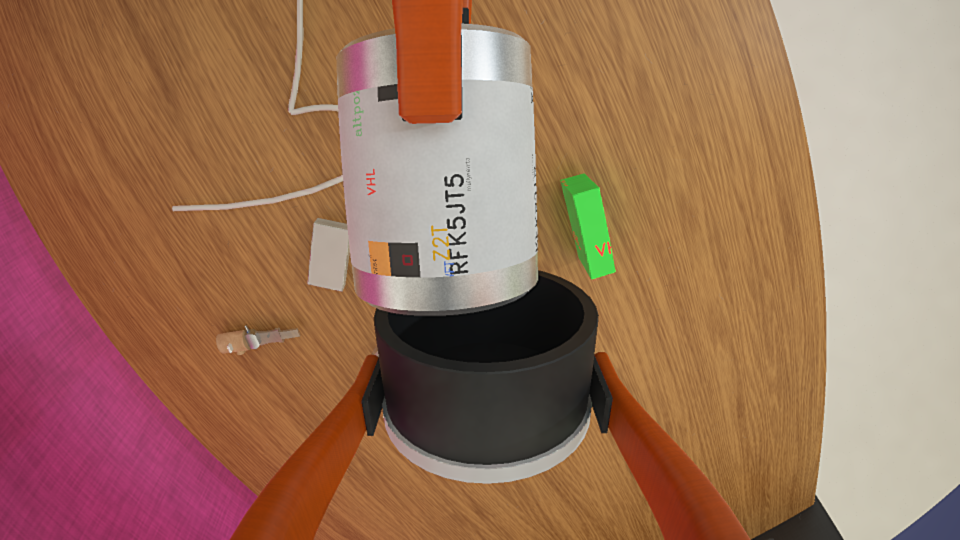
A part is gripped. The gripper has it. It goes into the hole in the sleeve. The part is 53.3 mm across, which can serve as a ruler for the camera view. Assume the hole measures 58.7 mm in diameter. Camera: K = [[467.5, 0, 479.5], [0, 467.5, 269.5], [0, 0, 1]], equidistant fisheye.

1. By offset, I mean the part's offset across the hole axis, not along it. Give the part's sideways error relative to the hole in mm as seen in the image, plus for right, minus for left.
-11.5 mm
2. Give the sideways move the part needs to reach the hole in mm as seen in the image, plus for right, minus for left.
+11.5 mm
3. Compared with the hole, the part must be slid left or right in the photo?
Right
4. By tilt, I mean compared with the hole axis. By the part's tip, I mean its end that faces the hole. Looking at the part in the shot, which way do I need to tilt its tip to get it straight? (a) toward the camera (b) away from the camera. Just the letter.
b
